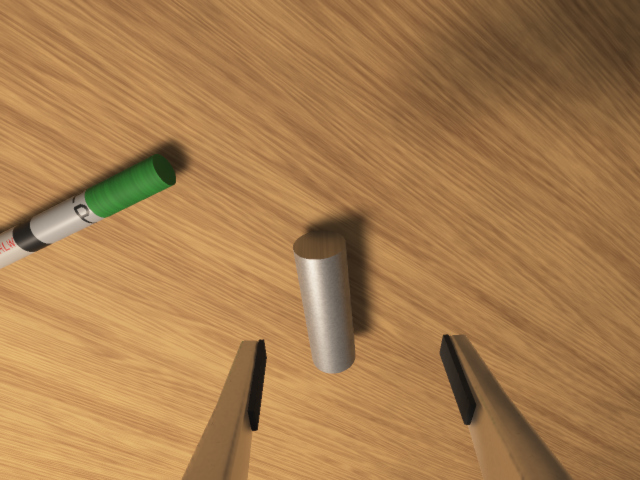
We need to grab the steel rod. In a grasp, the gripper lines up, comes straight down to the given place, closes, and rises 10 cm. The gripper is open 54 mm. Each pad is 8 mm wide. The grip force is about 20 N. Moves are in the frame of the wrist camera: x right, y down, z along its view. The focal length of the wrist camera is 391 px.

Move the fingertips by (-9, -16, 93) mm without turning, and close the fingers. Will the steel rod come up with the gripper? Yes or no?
Yes

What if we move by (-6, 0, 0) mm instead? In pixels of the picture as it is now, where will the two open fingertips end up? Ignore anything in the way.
(245, 348) and (420, 343)

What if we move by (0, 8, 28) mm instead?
(276, 348) and (417, 344)

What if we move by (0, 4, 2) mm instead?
(266, 358) and (438, 353)

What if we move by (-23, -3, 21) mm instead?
(210, 324) and (360, 320)
